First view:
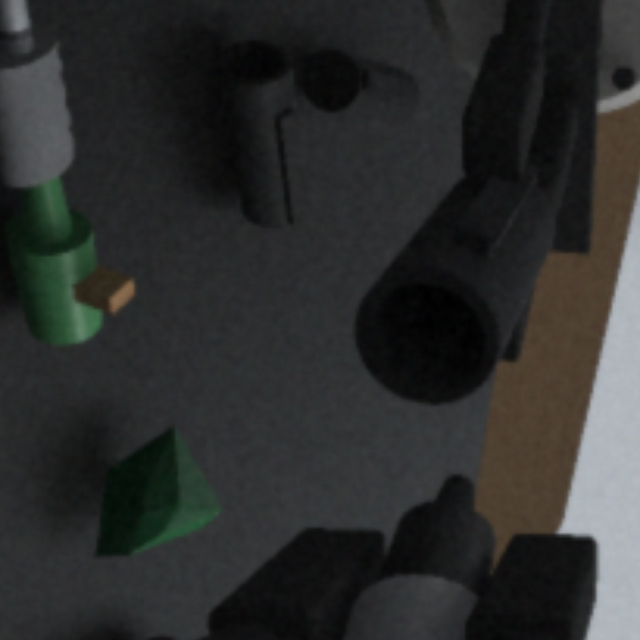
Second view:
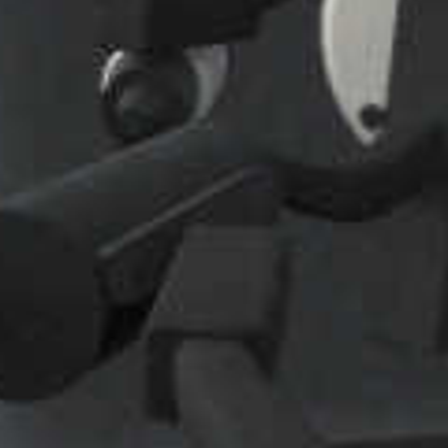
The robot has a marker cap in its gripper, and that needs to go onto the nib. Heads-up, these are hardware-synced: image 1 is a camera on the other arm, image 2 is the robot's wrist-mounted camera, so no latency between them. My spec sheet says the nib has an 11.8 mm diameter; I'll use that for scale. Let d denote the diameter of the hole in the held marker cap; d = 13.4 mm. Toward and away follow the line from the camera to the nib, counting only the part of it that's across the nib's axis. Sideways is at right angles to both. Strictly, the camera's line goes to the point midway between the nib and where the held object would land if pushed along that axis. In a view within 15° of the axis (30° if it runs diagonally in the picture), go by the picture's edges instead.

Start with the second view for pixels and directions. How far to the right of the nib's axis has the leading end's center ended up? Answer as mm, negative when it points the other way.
+12.3
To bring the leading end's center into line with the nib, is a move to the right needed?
No
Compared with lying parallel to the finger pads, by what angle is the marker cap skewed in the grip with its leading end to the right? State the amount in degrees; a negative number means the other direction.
+15
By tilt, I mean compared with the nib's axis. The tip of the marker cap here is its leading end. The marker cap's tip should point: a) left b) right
a
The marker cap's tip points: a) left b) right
b
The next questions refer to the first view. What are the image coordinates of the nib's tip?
[458, 486]
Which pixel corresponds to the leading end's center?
[427, 338]
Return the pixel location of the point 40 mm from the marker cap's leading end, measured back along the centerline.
[489, 237]
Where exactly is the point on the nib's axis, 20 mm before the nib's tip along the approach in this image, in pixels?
[485, 377]
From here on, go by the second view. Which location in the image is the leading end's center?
[211, 194]
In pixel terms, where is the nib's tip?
[131, 121]
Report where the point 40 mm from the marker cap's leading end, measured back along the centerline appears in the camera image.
[48, 285]
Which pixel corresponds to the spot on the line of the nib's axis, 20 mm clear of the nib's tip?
[101, 160]
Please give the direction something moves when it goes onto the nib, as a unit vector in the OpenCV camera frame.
[0.04, -0.18, 0.98]
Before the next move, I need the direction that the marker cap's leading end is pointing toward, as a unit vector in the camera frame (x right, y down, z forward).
[0.28, -0.13, 0.95]
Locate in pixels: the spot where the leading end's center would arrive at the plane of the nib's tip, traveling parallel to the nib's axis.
[222, 168]
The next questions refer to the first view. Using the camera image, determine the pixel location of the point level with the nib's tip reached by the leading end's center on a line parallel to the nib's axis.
[406, 406]
